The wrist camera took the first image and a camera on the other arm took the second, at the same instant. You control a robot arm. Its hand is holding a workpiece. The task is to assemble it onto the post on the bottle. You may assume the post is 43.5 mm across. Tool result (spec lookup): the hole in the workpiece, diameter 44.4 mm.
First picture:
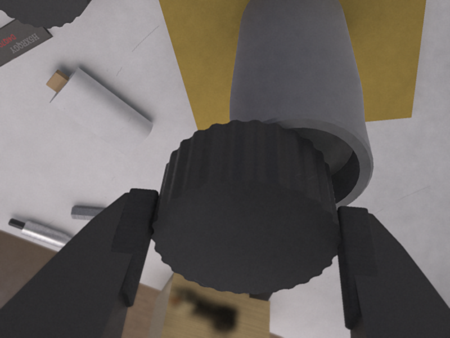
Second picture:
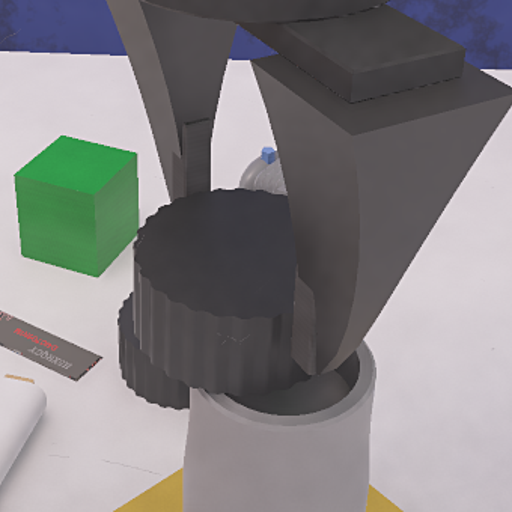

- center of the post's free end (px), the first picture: (297,174)
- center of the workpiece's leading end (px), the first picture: (246,185)
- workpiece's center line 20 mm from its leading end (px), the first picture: (245,239)
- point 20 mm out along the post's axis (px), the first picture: (300,227)
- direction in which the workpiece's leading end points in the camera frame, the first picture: [0.06, -0.69, 0.72]
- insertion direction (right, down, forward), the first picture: [0.09, -0.70, 0.71]
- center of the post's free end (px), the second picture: (283,360)
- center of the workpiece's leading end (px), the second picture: (237,321)
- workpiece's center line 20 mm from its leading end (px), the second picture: (241,254)
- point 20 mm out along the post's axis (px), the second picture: (288,291)
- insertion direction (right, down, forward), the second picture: [-0.04, 0.87, 0.49]
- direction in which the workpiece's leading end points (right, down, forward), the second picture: [-0.06, 0.86, 0.51]
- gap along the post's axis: 2.3 mm
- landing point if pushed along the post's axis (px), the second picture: (237,328)
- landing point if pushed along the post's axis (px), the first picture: (247,180)

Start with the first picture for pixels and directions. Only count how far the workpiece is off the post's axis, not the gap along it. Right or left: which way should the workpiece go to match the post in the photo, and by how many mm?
Right, 15.2 mm

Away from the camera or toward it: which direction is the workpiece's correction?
Toward the camera.

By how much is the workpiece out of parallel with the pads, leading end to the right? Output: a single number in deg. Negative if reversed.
-2.3

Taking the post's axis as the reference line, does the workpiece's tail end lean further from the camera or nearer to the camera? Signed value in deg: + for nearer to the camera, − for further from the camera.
+0.1

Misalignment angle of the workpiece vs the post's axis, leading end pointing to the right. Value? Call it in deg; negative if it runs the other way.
-1.8

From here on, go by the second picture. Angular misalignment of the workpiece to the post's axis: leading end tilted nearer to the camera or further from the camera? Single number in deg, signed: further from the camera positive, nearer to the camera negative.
+1.4
